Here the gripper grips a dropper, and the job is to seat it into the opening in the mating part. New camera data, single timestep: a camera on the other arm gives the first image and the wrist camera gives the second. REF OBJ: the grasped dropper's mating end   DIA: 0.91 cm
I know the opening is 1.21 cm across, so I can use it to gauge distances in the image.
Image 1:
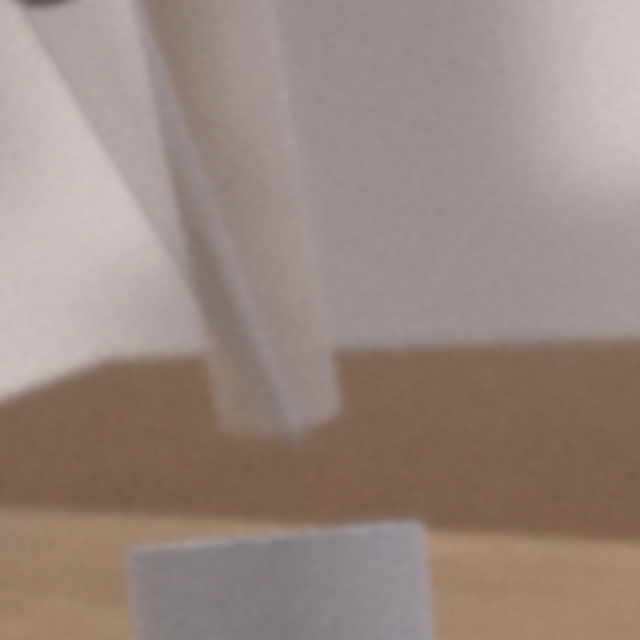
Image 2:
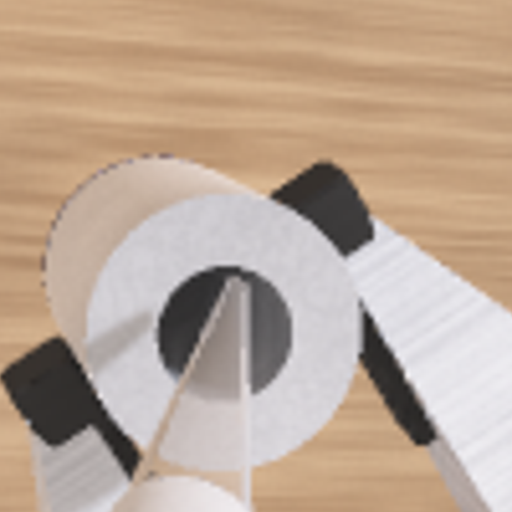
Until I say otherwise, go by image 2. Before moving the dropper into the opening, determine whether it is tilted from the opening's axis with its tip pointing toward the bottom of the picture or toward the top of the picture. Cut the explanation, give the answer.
up
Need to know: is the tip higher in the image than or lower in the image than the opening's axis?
higher
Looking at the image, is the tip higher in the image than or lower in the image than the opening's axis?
higher
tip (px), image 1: [294, 444]
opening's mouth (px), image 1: [275, 535]
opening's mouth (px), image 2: [225, 334]
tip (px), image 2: [236, 287]
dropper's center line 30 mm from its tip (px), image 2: [199, 458]
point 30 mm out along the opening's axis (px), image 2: [296, 401]
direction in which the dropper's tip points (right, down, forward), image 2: [0.10, -0.48, 0.87]
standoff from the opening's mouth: 0.8 cm
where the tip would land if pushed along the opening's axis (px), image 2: [220, 275]
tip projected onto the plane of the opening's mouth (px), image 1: [303, 532]
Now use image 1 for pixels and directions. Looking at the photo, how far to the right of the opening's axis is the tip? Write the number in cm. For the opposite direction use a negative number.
0.2
